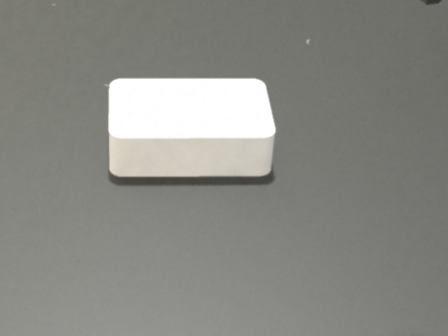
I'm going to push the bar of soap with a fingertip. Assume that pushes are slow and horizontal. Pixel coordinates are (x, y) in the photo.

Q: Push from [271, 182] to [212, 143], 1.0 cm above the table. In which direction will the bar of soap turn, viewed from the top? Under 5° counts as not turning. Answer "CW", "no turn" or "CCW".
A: CCW
